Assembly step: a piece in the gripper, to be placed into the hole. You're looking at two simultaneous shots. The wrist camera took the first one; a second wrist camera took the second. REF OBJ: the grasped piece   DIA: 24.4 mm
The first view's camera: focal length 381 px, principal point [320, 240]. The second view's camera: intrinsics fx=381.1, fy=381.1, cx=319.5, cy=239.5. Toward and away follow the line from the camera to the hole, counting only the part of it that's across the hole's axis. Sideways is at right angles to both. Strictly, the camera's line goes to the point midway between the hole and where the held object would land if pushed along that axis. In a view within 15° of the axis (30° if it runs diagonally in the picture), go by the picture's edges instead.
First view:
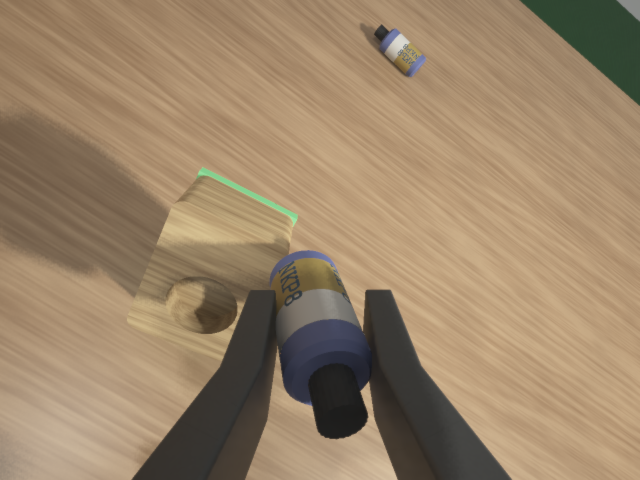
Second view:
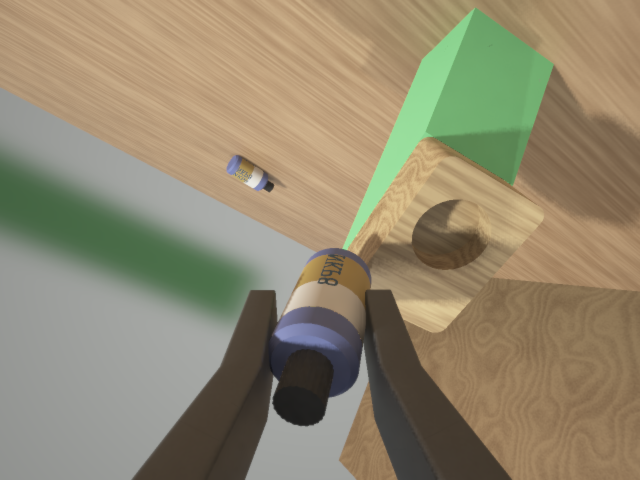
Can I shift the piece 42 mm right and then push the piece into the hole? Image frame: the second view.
Not yet. Tilt the piece's tail end 9 degrees right and 6 degrees farther from the camera, pivoting on its leading end. Then make that move, and slide it straight in.

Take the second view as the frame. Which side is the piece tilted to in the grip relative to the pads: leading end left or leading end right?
Right
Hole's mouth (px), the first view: [201, 306]
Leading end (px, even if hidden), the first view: [303, 276]
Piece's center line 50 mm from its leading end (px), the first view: [334, 392]
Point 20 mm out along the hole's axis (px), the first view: [185, 343]
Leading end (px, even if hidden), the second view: [337, 276]
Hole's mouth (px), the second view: [451, 236]
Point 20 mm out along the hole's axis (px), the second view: [471, 266]
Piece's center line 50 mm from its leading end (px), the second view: [306, 379]
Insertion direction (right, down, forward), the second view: [0.00, -0.46, 0.89]
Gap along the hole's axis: 2 mm
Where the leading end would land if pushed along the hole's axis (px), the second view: [337, 272]
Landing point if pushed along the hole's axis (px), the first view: [303, 273]
